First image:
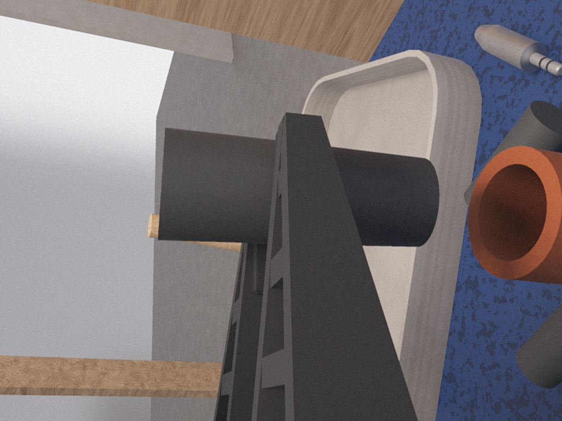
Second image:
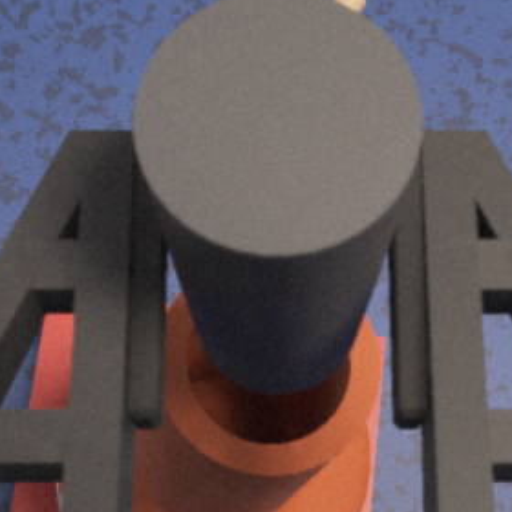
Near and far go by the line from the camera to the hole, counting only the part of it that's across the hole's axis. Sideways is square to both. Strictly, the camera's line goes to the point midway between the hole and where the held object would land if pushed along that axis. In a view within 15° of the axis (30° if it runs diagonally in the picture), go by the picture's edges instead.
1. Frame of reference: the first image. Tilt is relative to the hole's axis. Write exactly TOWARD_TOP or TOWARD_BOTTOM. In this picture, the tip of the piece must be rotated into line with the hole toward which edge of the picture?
TOWARD_BOTTOM

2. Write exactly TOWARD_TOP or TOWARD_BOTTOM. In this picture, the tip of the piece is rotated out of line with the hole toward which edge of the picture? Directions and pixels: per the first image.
TOWARD_TOP

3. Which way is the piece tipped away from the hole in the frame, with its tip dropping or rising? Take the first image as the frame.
rising

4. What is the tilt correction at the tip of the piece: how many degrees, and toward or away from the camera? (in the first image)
8° away from the camera

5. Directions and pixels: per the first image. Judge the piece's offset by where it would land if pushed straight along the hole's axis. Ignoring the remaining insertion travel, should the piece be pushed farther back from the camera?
No.

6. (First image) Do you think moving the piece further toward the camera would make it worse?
No
